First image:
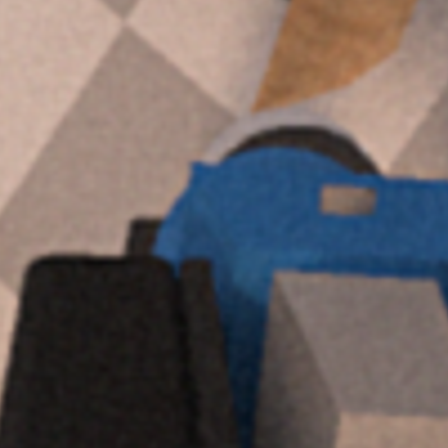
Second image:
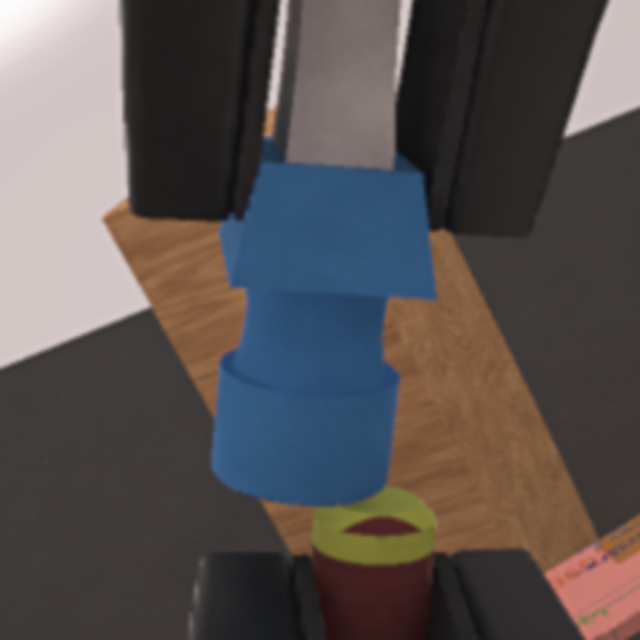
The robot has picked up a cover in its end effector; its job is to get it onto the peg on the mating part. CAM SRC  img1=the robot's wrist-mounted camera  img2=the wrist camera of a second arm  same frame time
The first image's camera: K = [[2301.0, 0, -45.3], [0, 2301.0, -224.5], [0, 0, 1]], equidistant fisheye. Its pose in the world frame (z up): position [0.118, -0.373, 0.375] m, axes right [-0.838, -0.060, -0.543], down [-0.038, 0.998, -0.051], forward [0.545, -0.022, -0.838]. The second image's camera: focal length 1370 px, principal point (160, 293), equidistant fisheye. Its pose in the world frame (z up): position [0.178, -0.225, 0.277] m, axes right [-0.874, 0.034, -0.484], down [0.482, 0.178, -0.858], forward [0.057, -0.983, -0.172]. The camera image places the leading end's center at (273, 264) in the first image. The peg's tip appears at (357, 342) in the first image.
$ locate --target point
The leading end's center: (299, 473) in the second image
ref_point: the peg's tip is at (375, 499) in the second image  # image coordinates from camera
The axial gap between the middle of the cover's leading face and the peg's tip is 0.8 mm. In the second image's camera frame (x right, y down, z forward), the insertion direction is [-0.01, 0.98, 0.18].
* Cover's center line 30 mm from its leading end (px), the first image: (339, 402)
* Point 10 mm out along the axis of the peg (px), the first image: (374, 376)
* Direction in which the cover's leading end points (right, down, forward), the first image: [0.01, -0.05, 1.00]
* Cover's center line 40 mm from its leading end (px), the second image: (338, 37)
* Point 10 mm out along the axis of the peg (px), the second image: (381, 391)
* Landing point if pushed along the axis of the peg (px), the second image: (299, 481)
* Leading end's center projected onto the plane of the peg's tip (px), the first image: (272, 262)
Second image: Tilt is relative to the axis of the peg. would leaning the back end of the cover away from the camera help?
yes
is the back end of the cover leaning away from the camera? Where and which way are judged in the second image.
no
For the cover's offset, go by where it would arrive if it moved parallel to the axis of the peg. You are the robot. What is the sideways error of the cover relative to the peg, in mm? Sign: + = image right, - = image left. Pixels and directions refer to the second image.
-7.1 mm
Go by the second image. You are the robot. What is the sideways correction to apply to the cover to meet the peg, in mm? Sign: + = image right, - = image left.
+7.1 mm
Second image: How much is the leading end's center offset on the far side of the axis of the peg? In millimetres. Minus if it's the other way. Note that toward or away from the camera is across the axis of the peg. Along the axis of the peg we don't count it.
+4.2
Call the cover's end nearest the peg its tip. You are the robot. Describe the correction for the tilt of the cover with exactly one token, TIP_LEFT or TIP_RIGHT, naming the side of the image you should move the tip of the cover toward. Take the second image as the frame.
TIP_RIGHT
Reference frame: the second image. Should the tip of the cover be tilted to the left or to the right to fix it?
The tip should be tilted to the right.
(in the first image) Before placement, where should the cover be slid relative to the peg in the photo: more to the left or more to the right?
It should be slid more to the right.
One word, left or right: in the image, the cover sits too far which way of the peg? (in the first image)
left
